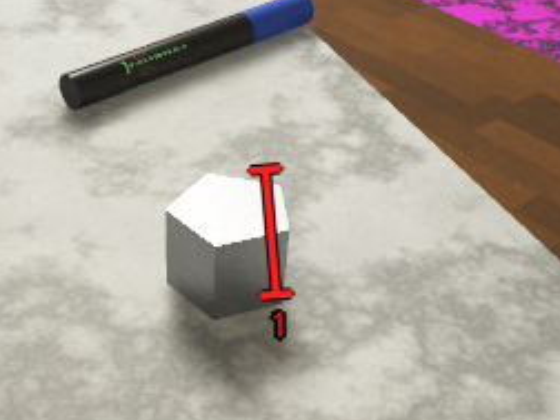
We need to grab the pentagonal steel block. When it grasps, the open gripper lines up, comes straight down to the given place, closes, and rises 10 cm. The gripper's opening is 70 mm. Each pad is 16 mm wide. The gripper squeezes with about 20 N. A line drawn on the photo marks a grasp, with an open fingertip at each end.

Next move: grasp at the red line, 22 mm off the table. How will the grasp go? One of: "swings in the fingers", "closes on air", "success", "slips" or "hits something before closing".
success
